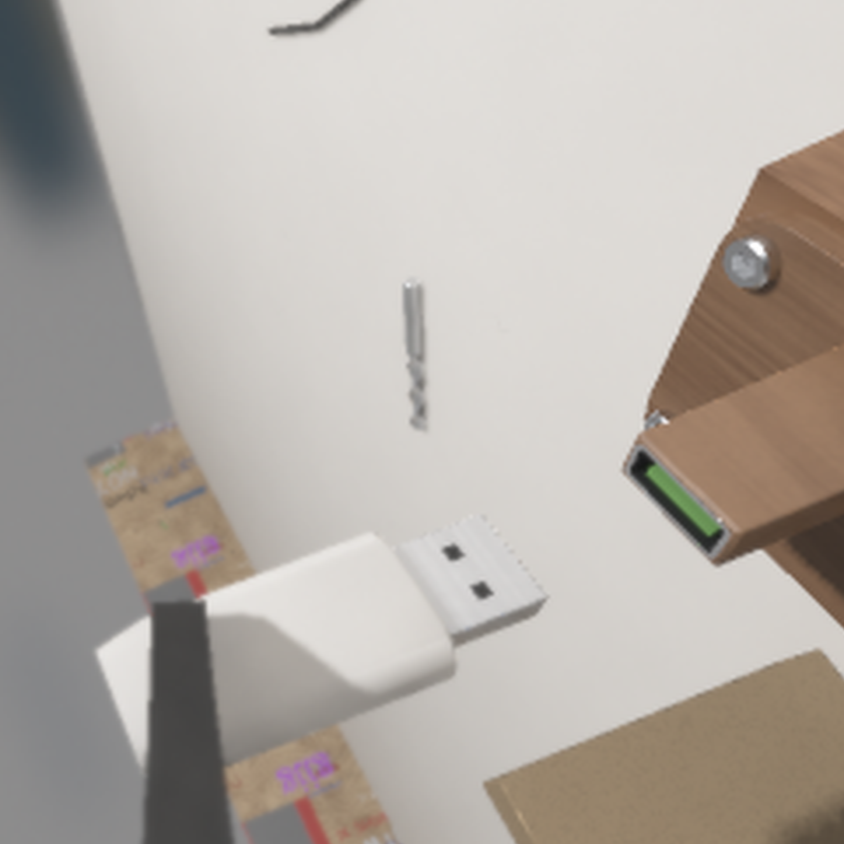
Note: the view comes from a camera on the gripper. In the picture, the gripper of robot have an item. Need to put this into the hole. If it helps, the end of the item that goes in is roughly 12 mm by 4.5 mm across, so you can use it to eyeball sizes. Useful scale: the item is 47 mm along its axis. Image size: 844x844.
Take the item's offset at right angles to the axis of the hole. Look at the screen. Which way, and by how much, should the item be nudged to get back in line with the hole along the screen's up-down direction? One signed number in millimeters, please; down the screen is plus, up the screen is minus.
+1 mm

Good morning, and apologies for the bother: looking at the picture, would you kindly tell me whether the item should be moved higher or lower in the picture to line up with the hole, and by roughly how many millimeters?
Lower, by 1 mm

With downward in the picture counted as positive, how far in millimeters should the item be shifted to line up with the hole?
+1 mm

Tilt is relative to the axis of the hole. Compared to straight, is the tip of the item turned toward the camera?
No

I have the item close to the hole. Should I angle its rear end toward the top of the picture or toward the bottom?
Bottom

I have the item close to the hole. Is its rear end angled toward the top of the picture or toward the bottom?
Top
